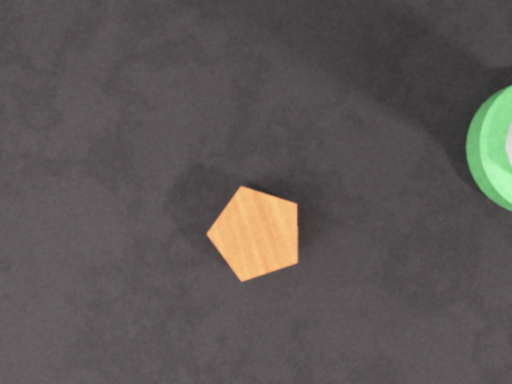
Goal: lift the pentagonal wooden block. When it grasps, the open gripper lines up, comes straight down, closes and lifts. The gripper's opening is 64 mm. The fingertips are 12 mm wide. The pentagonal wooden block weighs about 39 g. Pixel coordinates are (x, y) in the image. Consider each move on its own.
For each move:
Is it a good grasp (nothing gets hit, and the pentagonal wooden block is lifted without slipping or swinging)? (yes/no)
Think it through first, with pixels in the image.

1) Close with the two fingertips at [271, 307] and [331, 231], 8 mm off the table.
Way in: clear.
Between the pads: nothing. They close 2 mm to the side of it.
Answer: no

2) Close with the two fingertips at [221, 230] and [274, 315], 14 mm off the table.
Way in: a finger hits the pentagonal wooden block at [210, 237].
Answer: no
